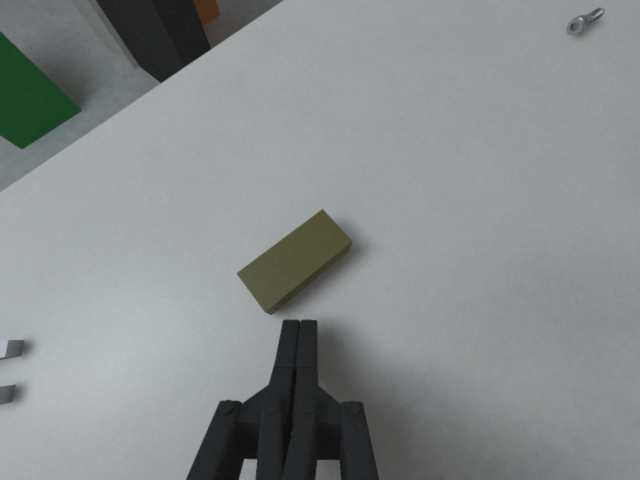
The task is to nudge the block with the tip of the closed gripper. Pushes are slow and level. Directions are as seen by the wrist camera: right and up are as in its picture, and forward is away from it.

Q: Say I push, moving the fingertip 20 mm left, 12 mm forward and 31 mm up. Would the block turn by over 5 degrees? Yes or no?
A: Yes

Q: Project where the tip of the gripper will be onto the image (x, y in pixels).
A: [266, 272]

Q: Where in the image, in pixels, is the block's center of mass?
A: [297, 261]

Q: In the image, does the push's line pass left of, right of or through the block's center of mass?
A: Left of it
